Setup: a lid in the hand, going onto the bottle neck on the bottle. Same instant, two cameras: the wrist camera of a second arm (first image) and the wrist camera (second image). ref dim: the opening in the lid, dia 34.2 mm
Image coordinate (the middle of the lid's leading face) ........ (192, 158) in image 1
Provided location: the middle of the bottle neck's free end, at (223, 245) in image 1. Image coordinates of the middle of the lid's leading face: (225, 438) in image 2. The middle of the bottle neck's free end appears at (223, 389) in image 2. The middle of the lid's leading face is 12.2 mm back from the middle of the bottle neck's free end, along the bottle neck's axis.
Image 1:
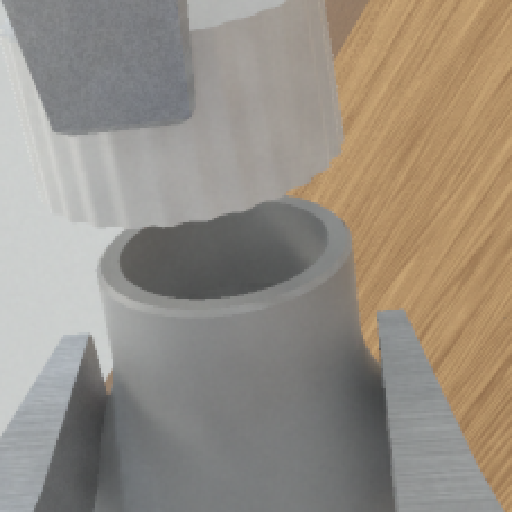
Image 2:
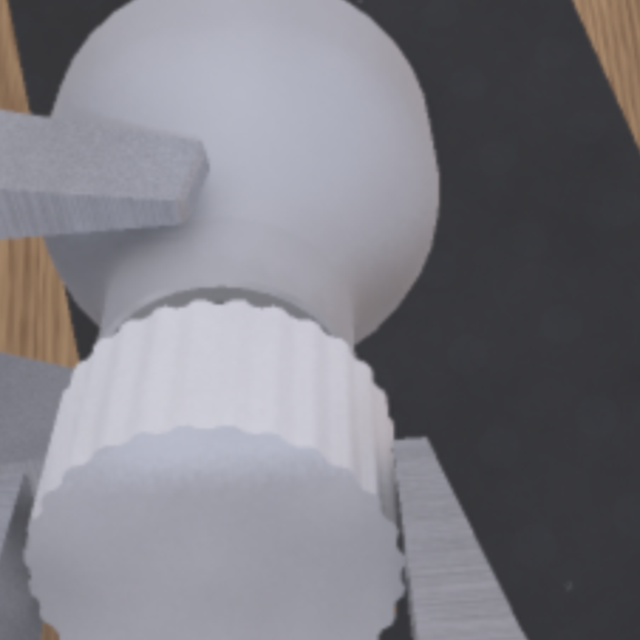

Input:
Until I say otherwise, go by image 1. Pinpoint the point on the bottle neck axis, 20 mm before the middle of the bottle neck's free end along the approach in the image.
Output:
(204, 102)
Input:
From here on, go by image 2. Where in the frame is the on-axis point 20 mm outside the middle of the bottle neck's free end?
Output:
(215, 504)
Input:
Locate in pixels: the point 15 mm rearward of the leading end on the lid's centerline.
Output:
(217, 529)
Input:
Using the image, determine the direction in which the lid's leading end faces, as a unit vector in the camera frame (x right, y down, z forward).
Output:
[0.03, -0.48, 0.88]
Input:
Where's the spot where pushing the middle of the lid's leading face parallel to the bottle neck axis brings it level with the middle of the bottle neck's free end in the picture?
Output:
(229, 372)
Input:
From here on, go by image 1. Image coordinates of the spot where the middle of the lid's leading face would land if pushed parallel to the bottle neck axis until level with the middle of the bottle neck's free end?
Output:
(204, 242)
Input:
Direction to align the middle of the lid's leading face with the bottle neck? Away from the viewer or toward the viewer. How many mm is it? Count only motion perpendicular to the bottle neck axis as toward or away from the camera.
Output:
2 mm toward
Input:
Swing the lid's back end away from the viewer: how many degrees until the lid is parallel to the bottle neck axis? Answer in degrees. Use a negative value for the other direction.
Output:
0
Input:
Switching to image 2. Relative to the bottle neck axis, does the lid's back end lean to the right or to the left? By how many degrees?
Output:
1° left
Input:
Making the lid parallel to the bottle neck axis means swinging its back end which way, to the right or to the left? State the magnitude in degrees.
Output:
1° right
